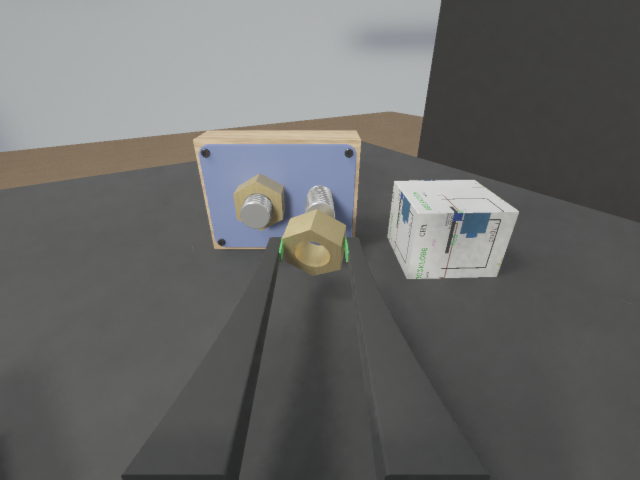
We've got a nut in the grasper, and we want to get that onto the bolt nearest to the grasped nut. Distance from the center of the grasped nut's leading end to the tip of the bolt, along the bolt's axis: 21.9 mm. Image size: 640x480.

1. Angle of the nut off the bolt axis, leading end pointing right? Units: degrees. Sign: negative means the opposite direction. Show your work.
Leading end at (318, 233)
10 mm back along its center line: (314, 245)
If it were straight, that would be at (318, 242)
The difference has a component of 3.7 px left
At about 1.79 px/mm, that's 3.7 / 1.79 = 2.1 mm
Its back end leans asin(2.1 / 10) = 12° that way, so its leading end points right
So: 12
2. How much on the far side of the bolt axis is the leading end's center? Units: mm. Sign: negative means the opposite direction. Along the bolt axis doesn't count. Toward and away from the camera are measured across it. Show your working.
Leading end at (318, 233), bolt at (320, 216)
Gap along the axis ≈ 21.9 mm
Pushed straight on, it lands at (318, 217)
Its miss has a component of 0.9 px away from the camera
Scale that way ≈ 1.4 px/mm
Offset = 0.9 / 1.4 = 0.6 mm
So: 0.6
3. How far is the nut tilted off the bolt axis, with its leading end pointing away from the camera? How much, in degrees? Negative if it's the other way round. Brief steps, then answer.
Leading end at (318, 233)
10 mm back along its center line: (314, 245)
If it were straight, that would be at (318, 242)
The difference has a component of 4.0 px away from the camera
At about 1.54 px/mm, that's 4.0 / 1.54 = 2.6 mm
Its back end leans asin(2.6 / 10) = 15° that way, so its leading end points towards the camera
So: -15
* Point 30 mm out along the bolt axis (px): (320, 239)
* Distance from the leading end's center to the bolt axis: 1.2 mm
